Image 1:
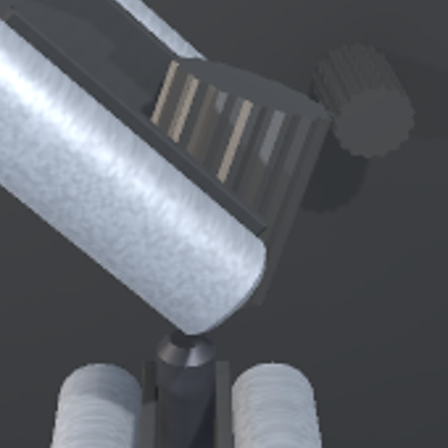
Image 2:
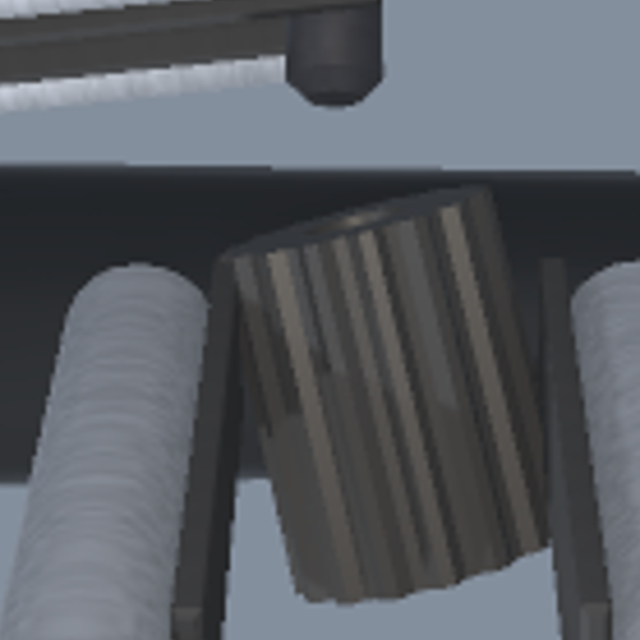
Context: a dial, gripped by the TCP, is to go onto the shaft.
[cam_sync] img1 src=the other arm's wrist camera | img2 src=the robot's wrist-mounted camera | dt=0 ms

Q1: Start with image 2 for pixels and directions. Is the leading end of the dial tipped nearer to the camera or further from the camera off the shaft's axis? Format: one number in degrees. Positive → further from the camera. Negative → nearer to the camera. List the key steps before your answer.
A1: If it were straight, the dial would be seen about 76° from end-on
It's seen about 95° from end-on
Its tail end leans 95 - 76 = 19° further from the camera, so its leading end points nearer to the camera
Answer: -19

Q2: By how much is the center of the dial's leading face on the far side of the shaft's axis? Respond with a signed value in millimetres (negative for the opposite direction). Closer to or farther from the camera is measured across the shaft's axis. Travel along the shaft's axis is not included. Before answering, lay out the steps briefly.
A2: Image 2: leading end at (354,220), shaft at (334,99)
Image 1: leading end at (187,269), shaft at (186,338)
Let g be the gap along the axis, d the offset away from image 2's camera, and s the offset to the right in image 2
s ≈ 1.2 mm
In image 2 it looks 7.1 mm out along the axis: 0.96 g + 0.29 d = 7.1
In image 1 it looks 0.1 mm across the axis (right is positive): 1.0 d + 0.02 s = 0.1
Solving: g = 7.4 mm, d = 0.1 mm
Answer: 0.1
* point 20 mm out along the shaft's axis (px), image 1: (185,162)
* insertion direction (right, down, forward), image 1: [0.00, 0.92, 0.40]
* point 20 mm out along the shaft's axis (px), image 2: (332,444)
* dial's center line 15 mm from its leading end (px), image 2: (415,477)
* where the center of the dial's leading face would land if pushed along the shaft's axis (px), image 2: (354,99)
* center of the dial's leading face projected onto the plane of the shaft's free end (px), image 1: (187,330)
